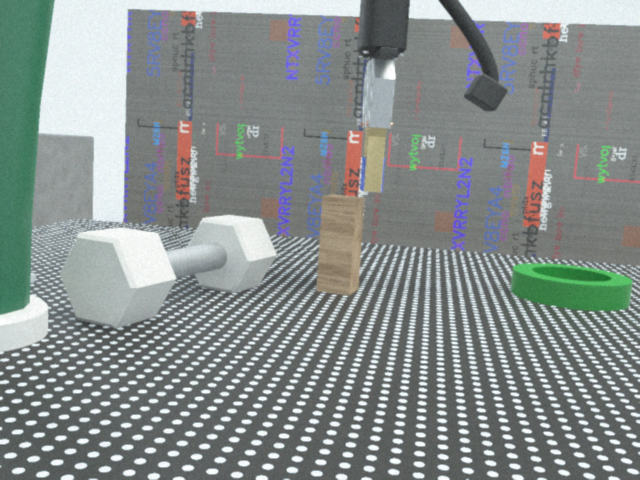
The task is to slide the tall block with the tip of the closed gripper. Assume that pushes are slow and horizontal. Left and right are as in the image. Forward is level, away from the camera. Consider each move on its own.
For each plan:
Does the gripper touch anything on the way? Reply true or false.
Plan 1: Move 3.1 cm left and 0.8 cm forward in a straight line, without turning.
false
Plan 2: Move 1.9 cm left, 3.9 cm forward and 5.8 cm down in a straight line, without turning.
true
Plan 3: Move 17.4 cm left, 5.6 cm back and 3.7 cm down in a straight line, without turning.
true
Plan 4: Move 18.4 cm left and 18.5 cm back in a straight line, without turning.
false
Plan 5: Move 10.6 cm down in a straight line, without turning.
true
